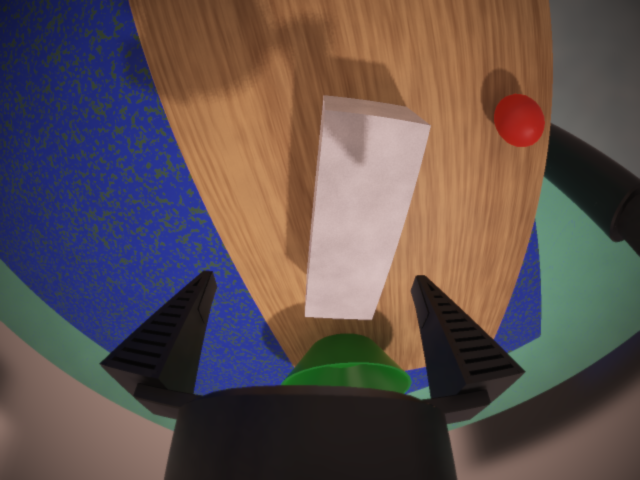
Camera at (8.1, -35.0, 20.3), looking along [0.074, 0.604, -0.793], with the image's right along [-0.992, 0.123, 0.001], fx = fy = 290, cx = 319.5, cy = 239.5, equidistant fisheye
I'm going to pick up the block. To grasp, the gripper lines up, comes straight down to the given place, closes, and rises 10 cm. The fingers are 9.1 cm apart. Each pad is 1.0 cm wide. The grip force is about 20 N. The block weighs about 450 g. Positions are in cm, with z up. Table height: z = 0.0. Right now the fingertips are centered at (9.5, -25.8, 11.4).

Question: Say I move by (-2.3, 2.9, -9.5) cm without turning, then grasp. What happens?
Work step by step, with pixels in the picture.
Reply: Open fingertips: (291, 214) and (408, 217)
Their height above the table: 1.8 cm
Way in: clear.
The fingers overlap it by 3.2 cm from their tips.
Width at the pads: 5.9 cm
Once gripped, the pads press on it head-on.
Weight: about 450 g
Center of mass: (352, 220), 0.1 cm horizontally from the middle of where it's gripped
The pads can hold that.
Answer: It's held firmly, and lifts cleanly.
